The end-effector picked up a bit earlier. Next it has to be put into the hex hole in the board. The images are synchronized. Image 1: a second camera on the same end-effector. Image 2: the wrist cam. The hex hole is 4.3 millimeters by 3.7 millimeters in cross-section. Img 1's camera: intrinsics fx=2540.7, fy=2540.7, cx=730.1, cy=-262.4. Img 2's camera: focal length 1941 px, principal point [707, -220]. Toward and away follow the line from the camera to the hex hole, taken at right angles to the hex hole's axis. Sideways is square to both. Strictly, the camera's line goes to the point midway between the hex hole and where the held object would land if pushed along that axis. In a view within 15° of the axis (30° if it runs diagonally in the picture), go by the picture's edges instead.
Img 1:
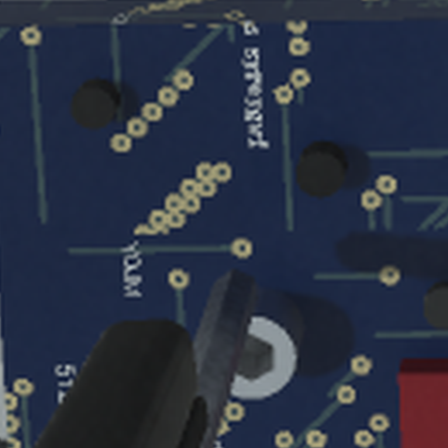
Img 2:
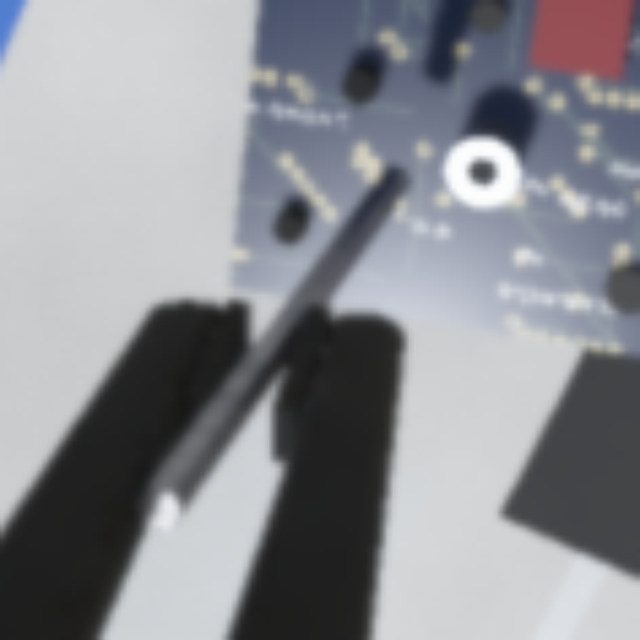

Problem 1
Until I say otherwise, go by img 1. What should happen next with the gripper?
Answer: Tilt the bit's tail end 5 degrees further from the camera, pivoting on its tip. Roll it 4 degrees clockwise, as seen from its tail end. Move the bit 3 mm to the right and 8 mm further from the camera. Then push it straight in.
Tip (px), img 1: [236, 289]
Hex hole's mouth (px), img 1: [250, 357]
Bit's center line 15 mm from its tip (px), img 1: [212, 364]
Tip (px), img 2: [395, 179]
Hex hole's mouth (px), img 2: [482, 172]
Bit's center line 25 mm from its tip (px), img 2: [318, 287]
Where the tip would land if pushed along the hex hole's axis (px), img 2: [405, 159]
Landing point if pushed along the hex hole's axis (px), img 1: [245, 263]
